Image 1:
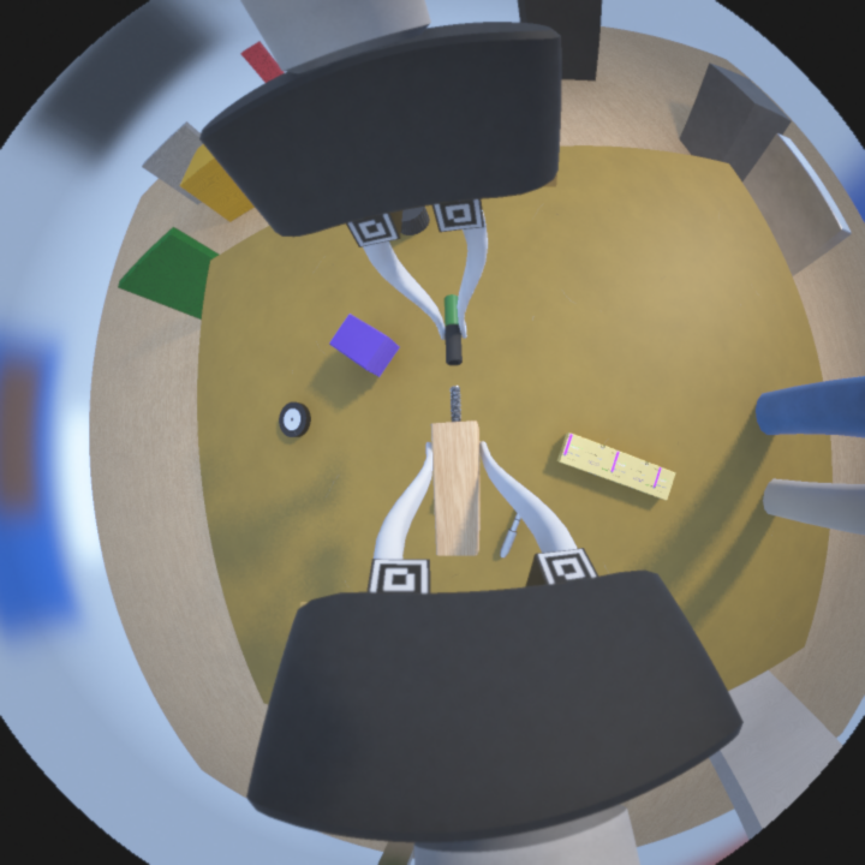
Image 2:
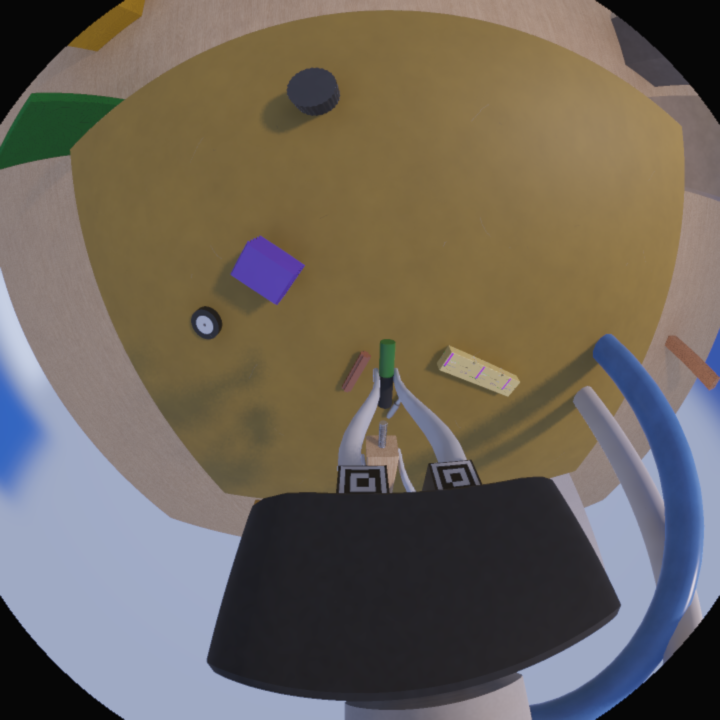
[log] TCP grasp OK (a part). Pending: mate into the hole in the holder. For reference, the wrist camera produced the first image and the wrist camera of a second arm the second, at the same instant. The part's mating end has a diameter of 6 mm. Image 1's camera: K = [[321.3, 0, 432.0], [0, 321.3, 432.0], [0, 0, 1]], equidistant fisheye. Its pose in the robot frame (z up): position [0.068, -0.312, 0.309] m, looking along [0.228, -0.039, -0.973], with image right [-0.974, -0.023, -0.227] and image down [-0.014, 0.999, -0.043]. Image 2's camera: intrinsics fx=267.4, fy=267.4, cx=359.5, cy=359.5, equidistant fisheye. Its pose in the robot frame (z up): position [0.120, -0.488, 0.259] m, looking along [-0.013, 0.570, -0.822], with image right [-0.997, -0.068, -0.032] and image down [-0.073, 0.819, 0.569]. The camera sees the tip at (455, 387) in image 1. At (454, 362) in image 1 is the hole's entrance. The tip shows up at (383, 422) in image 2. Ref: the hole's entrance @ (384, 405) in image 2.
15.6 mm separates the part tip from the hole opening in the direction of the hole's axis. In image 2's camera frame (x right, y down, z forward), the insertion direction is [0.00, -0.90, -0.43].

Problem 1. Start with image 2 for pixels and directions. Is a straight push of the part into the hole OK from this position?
Yes. It's lined up and straight, so slide it straight in.
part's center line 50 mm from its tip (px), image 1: (457, 475)
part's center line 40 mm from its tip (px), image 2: (380, 460)
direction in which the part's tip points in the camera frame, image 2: [0.00, -0.90, -0.43]
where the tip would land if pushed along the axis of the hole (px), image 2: (384, 405)
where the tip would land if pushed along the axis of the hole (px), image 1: (454, 362)
